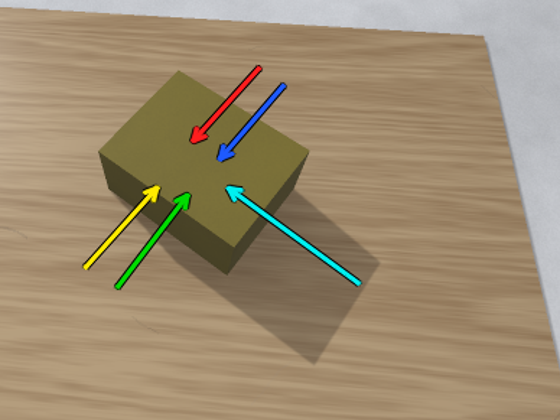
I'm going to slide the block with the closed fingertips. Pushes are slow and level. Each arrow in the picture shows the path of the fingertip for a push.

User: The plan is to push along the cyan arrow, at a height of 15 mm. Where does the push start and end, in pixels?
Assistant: From (358, 283) to (228, 188)

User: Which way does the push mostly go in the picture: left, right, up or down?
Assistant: left

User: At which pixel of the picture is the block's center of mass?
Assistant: (202, 171)

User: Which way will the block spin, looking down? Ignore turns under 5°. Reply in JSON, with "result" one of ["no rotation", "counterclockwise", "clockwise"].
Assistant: {"result": "no rotation"}
